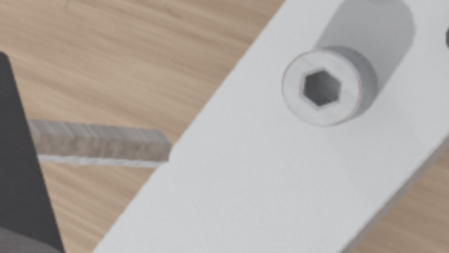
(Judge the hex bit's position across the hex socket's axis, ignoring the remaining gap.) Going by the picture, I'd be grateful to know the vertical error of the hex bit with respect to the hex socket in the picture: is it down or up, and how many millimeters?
Down, 1.2 mm
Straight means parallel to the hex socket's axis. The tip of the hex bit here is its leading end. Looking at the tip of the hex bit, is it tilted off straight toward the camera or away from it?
Toward
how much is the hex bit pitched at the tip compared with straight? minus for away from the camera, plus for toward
+8°
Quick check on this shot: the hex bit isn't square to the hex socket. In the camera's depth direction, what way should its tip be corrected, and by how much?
Away from the camera, 8°
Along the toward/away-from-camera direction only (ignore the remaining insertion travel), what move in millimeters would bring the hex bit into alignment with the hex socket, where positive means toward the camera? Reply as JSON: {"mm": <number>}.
{"mm": 10.8}
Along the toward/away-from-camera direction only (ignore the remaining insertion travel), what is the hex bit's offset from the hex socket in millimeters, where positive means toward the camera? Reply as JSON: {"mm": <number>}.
{"mm": -10.8}
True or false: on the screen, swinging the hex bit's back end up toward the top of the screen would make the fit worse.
True
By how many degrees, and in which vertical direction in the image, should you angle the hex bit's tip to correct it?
13° up
